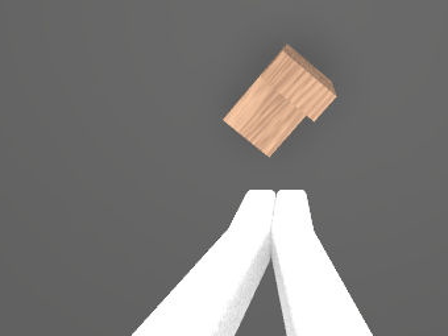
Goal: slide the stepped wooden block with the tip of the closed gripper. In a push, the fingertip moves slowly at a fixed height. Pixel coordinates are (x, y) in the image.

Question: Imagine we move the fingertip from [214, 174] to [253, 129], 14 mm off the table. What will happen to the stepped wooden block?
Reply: It slides along with almost no turn.
